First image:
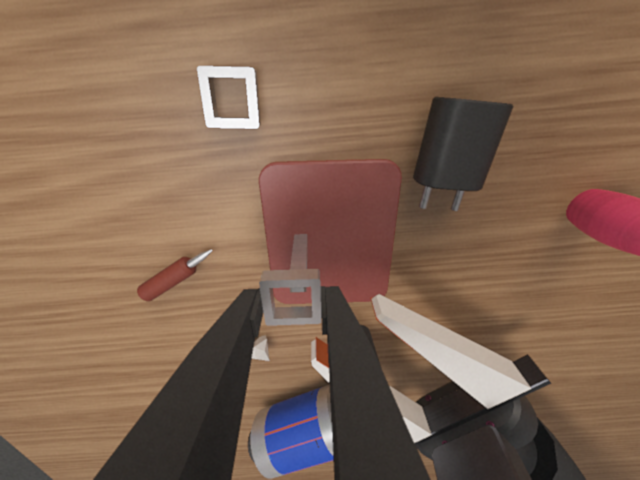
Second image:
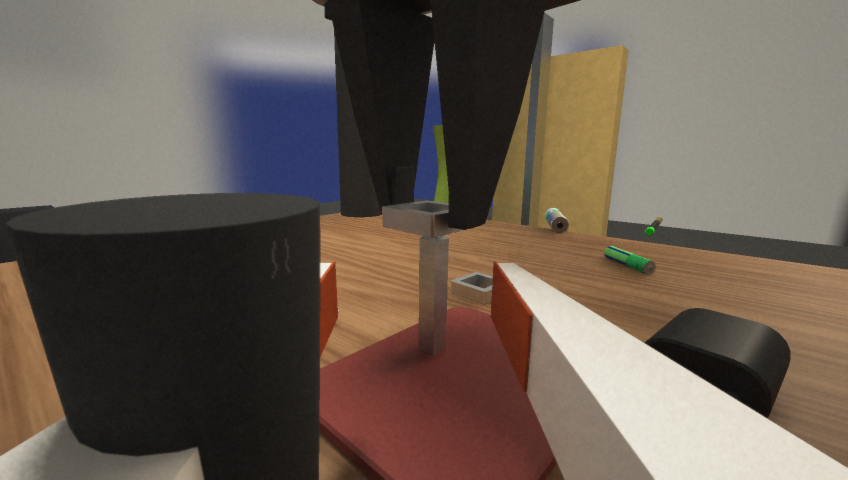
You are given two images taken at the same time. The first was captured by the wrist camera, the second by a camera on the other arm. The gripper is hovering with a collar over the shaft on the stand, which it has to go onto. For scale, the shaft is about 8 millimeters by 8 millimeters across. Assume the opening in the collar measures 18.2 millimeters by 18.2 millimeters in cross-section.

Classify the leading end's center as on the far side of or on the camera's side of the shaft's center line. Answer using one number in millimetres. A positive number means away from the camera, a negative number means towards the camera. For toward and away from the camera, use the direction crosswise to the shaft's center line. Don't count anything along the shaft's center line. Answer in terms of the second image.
1
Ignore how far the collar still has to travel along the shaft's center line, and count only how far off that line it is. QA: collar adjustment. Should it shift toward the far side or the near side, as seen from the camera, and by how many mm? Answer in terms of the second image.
Near side, 1 mm
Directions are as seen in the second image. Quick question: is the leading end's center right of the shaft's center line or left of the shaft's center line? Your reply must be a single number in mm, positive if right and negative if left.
-2
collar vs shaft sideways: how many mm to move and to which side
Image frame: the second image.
2 mm, right
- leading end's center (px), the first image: (292, 292)
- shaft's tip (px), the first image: (297, 287)
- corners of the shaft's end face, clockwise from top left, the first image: (291, 282), (303, 282), (303, 291), (291, 292)
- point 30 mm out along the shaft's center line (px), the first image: (293, 336)
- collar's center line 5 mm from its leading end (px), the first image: (292, 299)
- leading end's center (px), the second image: (429, 227)
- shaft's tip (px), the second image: (434, 235)
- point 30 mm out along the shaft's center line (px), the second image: (435, 155)
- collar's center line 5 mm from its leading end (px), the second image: (429, 214)
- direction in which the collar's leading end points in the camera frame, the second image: [-0.01, 0.97, 0.23]
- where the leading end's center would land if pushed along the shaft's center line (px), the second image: (429, 234)
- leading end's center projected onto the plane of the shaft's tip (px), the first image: (293, 288)
